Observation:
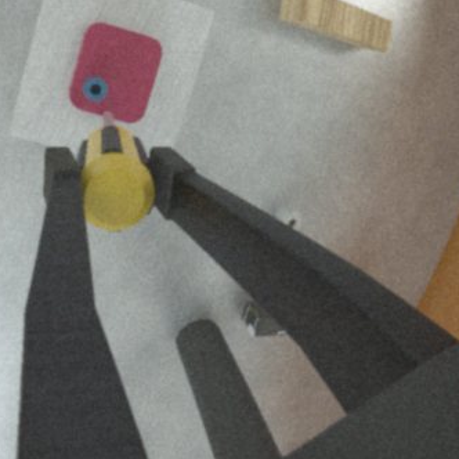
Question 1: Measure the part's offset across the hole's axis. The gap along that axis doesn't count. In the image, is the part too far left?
No
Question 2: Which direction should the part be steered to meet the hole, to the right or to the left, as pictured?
It should be steered to the left.
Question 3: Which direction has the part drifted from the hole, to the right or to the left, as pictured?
It has drifted to the right.
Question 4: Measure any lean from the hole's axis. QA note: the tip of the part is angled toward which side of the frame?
Right
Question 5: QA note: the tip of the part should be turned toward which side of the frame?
Left
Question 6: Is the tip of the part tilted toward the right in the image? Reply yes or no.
yes
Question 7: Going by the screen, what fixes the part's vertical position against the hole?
Bring it higher
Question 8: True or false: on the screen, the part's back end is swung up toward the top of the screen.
True
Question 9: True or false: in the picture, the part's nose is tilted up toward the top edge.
False
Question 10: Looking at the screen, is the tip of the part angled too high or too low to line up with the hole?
Too low
